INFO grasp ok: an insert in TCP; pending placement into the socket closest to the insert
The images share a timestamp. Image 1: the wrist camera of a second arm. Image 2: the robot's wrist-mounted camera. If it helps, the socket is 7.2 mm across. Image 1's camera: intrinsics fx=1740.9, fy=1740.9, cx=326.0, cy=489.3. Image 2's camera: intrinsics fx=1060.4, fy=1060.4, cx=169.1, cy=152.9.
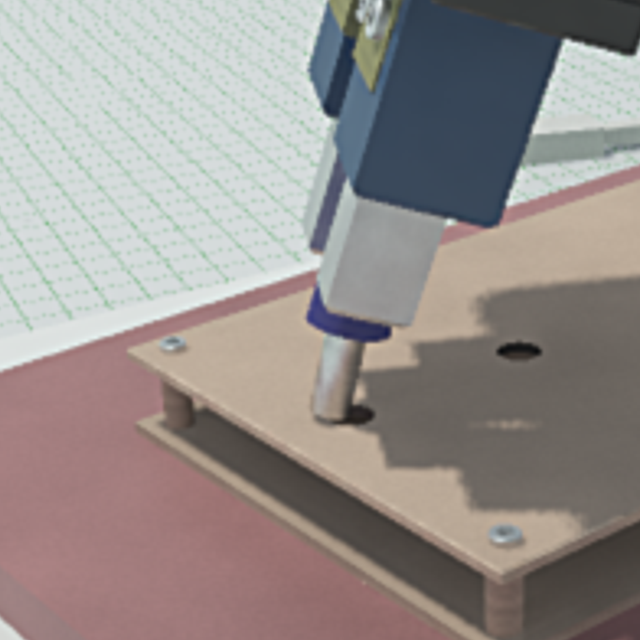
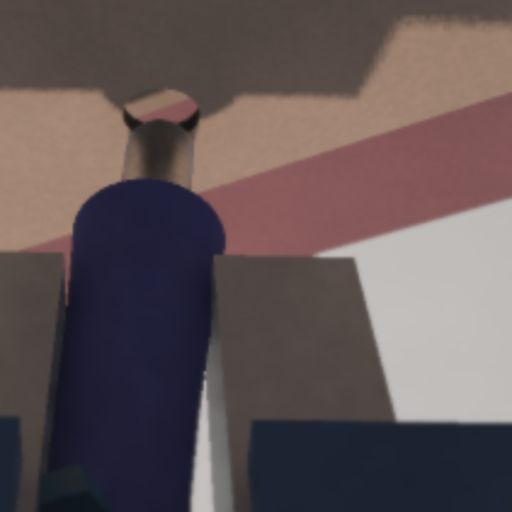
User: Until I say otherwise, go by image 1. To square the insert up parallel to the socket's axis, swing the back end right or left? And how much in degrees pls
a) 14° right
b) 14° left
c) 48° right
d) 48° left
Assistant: b
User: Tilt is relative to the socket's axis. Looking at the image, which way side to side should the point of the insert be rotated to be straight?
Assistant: Right
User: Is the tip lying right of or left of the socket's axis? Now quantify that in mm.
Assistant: Left, 3.2 mm
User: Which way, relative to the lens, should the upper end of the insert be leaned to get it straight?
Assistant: Toward the lens
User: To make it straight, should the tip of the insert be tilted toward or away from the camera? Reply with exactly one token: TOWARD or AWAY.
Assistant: AWAY
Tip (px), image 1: [329, 411]
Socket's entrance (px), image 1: [351, 415]
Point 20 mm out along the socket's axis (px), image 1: [345, 290]
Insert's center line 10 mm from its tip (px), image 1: [343, 349]
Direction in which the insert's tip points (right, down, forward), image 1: [-0.21, 0.90, 0.39]
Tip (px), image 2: [160, 145]
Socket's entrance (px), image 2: [161, 115]
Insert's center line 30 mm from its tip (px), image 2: [129, 391]
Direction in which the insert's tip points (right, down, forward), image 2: [0.07, -0.58, 0.81]
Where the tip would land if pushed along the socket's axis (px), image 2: [160, 137]
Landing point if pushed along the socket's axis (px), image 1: [329, 417]
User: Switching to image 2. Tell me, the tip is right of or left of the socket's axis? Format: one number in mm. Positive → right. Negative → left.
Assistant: 0.0
